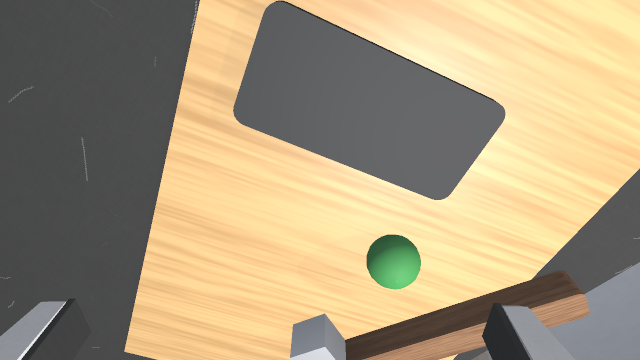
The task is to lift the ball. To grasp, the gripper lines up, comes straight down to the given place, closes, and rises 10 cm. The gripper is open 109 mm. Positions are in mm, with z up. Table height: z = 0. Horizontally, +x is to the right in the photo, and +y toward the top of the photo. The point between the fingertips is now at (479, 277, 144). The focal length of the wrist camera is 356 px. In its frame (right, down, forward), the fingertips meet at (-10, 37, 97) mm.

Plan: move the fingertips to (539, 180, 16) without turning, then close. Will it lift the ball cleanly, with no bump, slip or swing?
Yes
